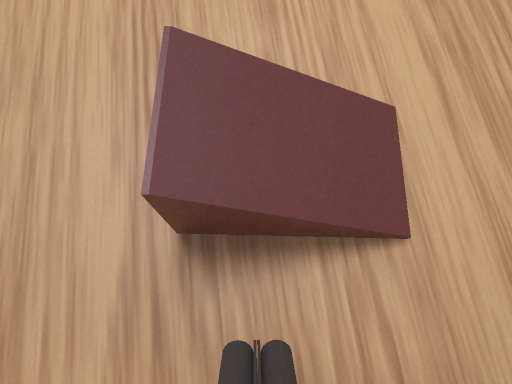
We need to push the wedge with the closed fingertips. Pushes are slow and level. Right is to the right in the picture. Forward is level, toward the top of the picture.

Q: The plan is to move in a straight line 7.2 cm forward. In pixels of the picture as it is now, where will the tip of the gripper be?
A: (258, 158)

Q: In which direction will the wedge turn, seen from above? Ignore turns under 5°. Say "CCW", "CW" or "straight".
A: straight

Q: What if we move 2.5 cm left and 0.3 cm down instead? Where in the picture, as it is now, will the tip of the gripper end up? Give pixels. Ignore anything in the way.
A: (178, 372)
